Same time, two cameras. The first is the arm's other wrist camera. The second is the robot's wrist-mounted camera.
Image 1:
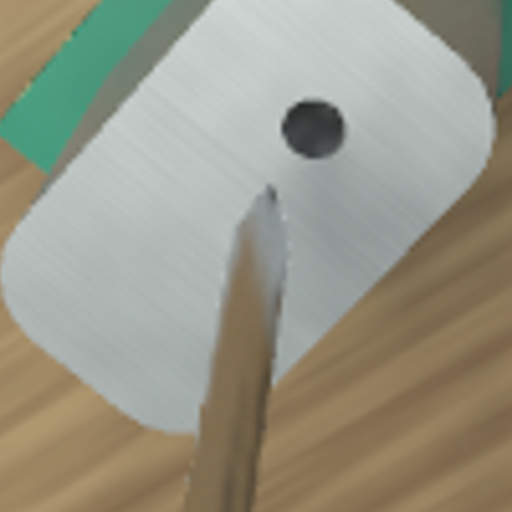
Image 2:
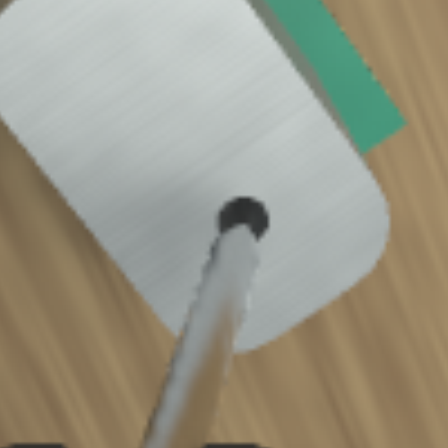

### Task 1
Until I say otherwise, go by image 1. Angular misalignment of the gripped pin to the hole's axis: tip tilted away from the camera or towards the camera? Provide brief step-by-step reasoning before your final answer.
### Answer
If it were straight, the gripped pin would be seen about 24° from end-on
It's seen about 37° from end-on
Its back end leans 37 - 24 = 13° away from the camera, so its tip points towards the camera
Final answer: towards
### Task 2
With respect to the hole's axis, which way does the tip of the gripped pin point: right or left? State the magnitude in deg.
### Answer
6 degrees left
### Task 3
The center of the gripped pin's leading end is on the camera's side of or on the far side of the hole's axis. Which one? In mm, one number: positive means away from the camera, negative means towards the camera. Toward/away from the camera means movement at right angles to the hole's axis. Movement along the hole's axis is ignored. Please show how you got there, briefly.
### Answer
Image 1: tip at [269, 187], hole at [314, 129]
Image 2: tip at [244, 227], hole at [243, 221]
Let g be the gap along the axis, d the offset away from image 1's camera, and s the offset to the right in image 1
s ≈ -2.4 mm
In image 1 it looks 6.6 mm out along the axis: 0.37 g + 0.93 d + 0.01 s = 6.6
In image 2 it looks 0.7 mm out along the axis: 0.4 g - 0.7 d + 0.59 s = 0.7
Solving: g = 10.5 mm, d = 3.0 mm
Final answer: 3.0
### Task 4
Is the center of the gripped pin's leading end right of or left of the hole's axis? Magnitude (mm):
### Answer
2.4 mm left
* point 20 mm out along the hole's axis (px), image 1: [289, 207]
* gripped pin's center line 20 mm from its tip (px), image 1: [247, 323]
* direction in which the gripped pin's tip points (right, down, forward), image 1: [0.12, -0.60, 0.79]
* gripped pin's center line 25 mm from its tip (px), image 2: [216, 313]
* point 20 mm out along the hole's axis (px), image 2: [266, 290]
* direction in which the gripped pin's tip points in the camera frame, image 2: [0.17, -0.25, 0.95]
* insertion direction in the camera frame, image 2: [-0.07, -0.29, 0.95]
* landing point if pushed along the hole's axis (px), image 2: [232, 194]
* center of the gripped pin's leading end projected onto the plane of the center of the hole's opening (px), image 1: [282, 147]
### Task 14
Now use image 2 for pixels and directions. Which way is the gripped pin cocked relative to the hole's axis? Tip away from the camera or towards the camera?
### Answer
away
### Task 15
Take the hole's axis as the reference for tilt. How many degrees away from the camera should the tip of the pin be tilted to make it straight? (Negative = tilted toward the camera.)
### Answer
-6°
